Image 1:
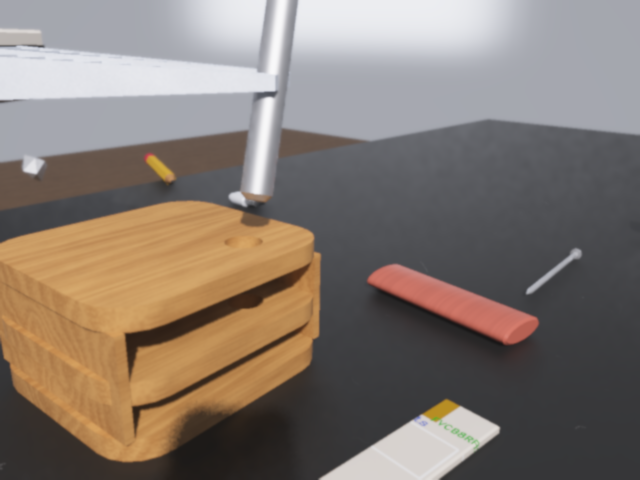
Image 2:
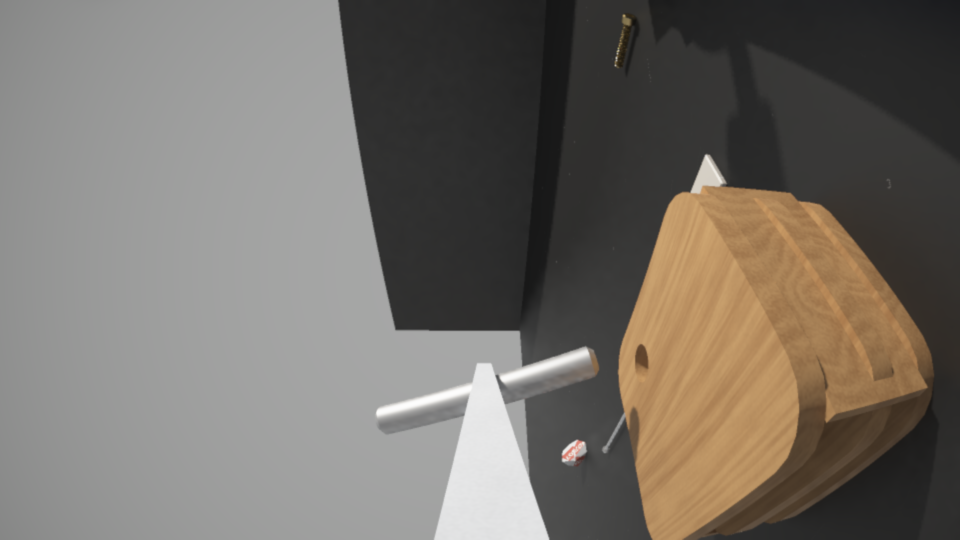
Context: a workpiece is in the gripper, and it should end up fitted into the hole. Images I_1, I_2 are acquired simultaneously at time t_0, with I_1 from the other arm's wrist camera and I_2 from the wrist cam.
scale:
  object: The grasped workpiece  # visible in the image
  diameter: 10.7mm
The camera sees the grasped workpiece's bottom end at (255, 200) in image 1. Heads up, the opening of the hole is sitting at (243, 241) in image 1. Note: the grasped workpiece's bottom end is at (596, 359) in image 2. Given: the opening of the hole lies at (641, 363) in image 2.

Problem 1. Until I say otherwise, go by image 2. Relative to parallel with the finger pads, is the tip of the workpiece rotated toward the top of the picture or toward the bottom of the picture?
Up
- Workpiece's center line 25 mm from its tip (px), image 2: (525, 382)
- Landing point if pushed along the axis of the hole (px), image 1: (256, 242)

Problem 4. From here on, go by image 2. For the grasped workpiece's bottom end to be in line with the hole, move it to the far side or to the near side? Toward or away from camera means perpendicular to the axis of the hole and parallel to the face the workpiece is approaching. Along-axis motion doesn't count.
Near side
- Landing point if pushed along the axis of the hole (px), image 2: (637, 357)
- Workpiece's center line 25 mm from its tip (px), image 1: (265, 125)

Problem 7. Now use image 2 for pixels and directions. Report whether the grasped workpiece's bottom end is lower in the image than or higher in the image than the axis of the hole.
Higher

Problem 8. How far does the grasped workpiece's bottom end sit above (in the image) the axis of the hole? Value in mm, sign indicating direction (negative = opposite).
1.9
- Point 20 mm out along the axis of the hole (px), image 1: (242, 184)

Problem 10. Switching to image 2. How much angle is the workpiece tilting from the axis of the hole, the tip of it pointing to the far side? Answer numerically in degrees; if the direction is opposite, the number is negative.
-12

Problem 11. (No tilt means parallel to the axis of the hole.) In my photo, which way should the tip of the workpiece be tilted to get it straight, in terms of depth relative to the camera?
Away from the camera
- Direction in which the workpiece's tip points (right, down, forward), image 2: [0.94, -0.32, -0.13]
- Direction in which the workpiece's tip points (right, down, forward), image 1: [-0.13, 0.99, -0.01]
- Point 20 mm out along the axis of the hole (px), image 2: (584, 365)

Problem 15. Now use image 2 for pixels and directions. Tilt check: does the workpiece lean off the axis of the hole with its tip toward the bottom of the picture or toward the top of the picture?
Up

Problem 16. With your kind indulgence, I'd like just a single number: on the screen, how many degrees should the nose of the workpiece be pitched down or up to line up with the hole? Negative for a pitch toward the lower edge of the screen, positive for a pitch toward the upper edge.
-16°

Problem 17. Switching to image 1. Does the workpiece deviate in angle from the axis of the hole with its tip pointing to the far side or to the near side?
Near side
